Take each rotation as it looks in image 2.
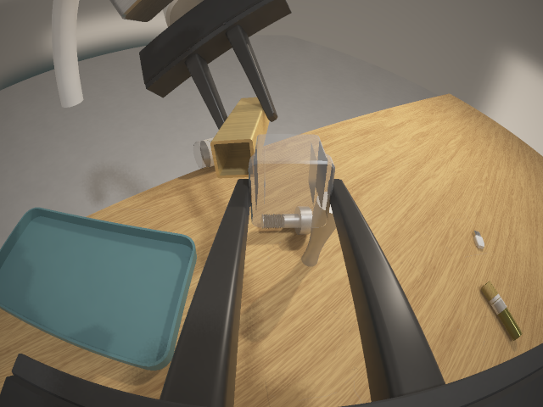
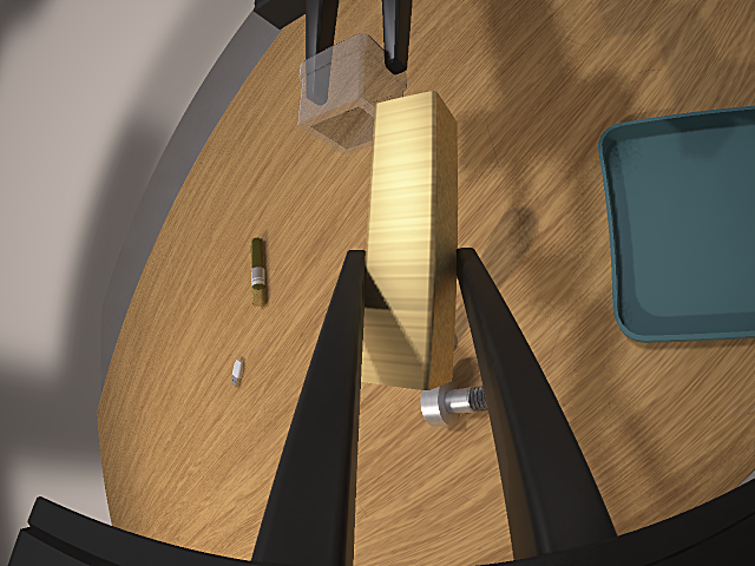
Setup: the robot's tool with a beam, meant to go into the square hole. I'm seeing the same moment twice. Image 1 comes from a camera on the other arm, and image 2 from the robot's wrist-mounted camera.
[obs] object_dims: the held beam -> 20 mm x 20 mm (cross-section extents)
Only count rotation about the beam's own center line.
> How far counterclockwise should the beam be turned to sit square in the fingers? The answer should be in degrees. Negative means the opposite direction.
-27
